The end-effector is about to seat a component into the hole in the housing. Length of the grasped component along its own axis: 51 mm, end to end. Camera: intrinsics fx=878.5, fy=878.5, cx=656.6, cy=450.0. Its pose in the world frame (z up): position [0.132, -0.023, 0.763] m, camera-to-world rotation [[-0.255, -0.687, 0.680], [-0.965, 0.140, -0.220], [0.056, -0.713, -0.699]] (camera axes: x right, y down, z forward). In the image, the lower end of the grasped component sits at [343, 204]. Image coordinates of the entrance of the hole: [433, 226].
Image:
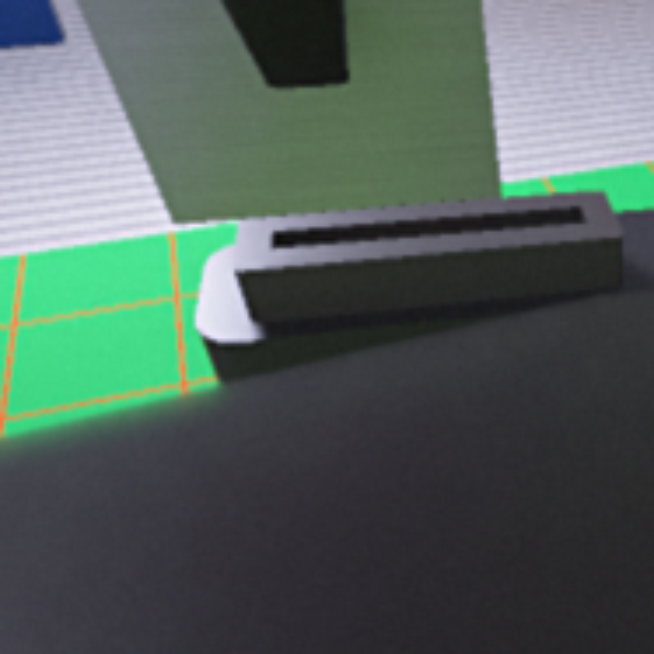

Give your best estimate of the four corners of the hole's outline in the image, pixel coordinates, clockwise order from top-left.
[272, 231], [580, 206], [587, 222], [270, 249]
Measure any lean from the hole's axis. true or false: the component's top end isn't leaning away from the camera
true
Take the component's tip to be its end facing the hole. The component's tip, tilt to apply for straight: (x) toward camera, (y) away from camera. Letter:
x
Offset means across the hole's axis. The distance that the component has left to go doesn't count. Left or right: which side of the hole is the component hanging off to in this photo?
left
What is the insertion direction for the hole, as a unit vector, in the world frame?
[0.00, 0.00, -1.00]
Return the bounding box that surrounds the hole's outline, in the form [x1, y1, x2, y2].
[270, 206, 587, 249]
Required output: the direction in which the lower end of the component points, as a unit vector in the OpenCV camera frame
[-0.03, 0.67, 0.74]
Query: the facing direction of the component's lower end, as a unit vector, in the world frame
[0.05, -0.04, -1.00]
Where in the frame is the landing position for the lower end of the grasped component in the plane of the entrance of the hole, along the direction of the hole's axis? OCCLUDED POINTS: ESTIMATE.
[350, 237]
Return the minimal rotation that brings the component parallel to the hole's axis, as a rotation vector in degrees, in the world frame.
[2, 3, 0]
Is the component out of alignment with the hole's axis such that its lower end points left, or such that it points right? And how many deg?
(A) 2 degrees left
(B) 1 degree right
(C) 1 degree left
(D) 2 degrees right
D
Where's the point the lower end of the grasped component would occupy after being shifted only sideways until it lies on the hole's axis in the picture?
[429, 193]
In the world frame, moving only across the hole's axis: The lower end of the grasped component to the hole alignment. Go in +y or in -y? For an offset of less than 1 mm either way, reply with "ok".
-y
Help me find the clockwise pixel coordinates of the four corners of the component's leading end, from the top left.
[177, 211], [500, 183], [503, 197], [173, 226]
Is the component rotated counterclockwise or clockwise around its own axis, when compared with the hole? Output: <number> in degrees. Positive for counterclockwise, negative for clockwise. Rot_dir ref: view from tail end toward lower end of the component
-2
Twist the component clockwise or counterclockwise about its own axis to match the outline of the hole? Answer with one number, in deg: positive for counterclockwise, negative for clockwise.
2
